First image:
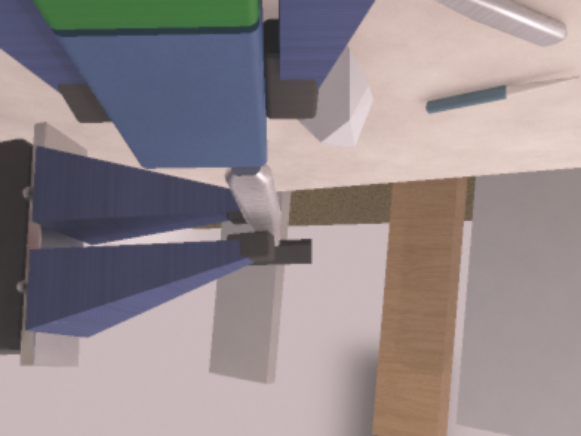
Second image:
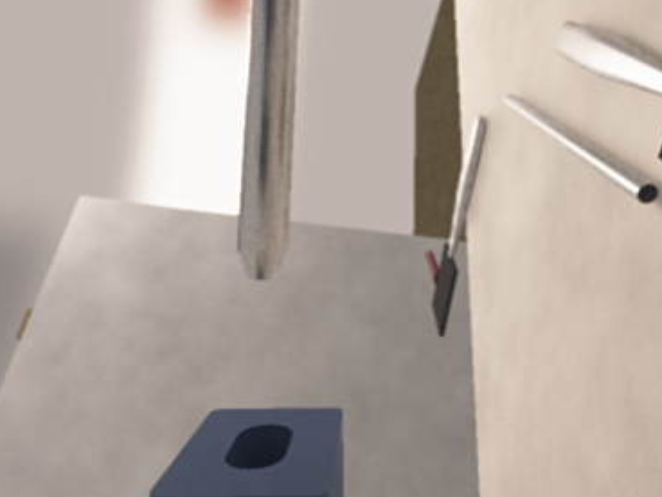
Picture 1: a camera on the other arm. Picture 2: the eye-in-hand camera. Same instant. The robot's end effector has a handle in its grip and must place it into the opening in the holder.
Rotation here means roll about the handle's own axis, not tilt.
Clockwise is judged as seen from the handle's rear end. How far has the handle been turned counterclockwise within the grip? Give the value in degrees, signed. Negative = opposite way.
0
